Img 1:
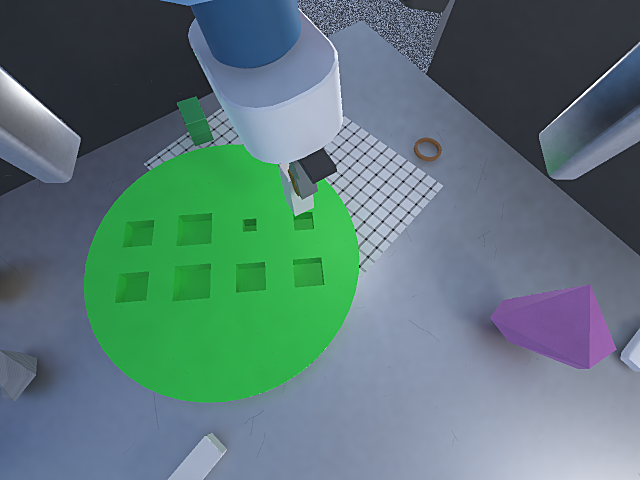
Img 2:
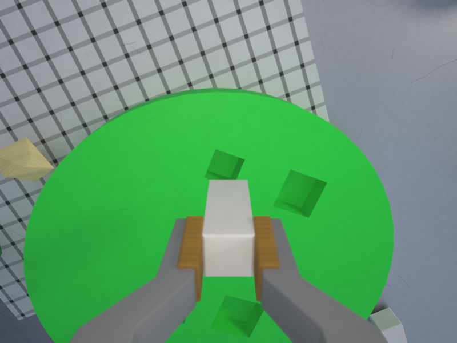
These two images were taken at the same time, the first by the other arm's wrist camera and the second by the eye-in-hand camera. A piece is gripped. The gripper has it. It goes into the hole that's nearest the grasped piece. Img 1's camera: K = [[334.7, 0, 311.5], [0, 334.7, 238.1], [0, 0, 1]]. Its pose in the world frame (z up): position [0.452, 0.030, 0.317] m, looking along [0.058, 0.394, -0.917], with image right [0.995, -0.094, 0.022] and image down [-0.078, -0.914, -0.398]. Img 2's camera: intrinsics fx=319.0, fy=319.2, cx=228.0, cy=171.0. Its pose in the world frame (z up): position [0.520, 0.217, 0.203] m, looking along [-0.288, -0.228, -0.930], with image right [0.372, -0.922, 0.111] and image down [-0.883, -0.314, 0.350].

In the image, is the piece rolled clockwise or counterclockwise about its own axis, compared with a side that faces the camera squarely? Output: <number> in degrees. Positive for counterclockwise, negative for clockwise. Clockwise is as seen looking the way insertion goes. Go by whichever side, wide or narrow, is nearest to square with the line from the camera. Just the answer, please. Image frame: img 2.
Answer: 0

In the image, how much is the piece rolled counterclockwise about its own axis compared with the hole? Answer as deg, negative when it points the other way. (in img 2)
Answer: 22

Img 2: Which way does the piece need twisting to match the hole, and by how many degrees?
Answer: Clockwise, 22°

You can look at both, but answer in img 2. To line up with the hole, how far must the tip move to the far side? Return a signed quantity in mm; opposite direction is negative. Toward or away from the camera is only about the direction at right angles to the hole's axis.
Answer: -2.4

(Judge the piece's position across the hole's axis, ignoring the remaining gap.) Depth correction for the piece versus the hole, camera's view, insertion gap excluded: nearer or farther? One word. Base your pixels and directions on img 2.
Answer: nearer

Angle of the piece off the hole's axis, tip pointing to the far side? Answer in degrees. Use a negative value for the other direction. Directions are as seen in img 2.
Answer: 0

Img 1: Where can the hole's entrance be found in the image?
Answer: (303, 221)

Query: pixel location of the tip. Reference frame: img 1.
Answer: (300, 204)

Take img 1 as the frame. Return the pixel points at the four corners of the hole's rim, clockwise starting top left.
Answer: (293, 213), (312, 211), (314, 229), (294, 230)

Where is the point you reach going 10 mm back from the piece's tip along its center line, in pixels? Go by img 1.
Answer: (298, 198)

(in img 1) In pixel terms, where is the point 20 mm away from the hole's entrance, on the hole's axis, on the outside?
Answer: (303, 211)

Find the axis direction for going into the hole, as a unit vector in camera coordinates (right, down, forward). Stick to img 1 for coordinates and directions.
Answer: [-0.02, 0.40, 0.92]

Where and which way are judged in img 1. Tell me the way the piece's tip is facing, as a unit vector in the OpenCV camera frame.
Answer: [0.06, 0.47, 0.88]

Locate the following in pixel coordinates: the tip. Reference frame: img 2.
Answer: (228, 196)

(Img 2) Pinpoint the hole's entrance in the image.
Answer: (224, 168)

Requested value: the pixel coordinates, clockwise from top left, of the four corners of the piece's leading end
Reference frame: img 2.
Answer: (211, 180), (245, 180), (245, 210), (211, 210)

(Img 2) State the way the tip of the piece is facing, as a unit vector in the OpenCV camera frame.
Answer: [0.00, -0.38, 0.92]

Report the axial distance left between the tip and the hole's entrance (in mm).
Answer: 33.2 mm

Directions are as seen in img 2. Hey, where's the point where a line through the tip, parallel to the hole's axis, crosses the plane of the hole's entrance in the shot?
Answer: (222, 173)

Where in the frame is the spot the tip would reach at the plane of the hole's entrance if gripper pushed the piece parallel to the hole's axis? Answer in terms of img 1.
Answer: (300, 221)
